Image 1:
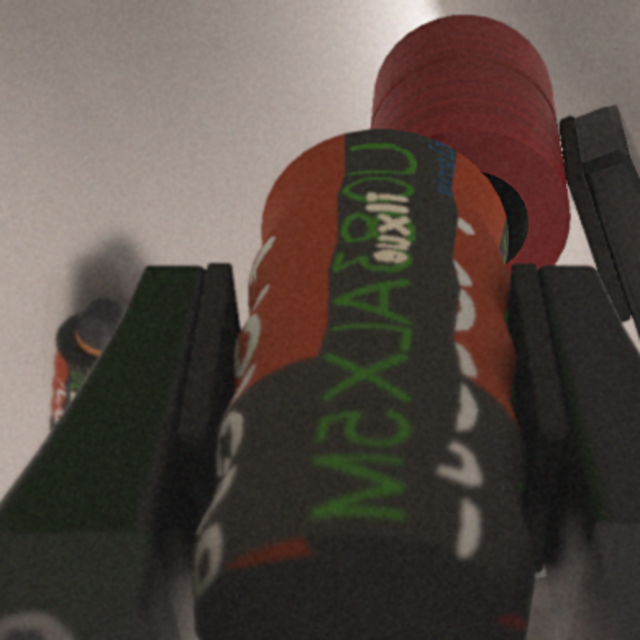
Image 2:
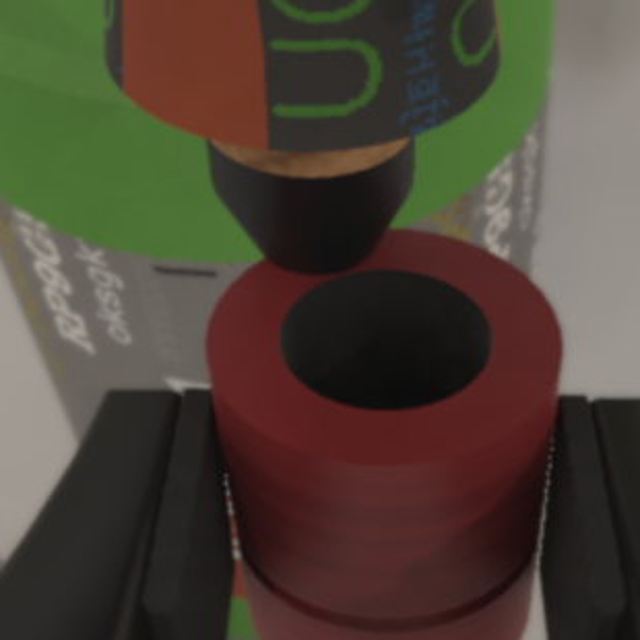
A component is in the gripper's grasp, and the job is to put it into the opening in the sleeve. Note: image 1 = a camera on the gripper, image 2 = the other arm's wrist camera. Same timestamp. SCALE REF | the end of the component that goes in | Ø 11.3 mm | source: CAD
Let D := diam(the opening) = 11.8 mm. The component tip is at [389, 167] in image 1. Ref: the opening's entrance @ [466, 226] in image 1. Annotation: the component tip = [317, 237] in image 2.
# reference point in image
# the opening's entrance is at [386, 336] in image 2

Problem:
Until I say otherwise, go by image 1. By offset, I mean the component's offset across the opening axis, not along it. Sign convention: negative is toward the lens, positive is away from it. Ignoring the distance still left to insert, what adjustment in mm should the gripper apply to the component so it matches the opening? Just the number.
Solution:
6.1
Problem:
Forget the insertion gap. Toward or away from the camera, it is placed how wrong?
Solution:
Too much toward the camera
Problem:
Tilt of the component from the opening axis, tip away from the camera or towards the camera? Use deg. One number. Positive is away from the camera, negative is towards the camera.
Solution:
1
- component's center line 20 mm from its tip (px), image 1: [381, 307]
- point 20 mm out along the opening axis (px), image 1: [470, 369]
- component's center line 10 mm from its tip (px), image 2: [307, 75]
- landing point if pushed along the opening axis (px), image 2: [317, 240]
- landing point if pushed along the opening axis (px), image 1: [390, 166]
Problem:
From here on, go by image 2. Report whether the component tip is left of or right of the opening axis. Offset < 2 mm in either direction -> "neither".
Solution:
left
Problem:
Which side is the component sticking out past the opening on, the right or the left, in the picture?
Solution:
left
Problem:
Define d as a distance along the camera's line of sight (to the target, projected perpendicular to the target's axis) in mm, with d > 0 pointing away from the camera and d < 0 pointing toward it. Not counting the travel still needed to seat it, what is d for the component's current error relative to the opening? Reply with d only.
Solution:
8.6
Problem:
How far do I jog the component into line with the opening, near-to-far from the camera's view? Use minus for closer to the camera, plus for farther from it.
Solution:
-8.6 mm
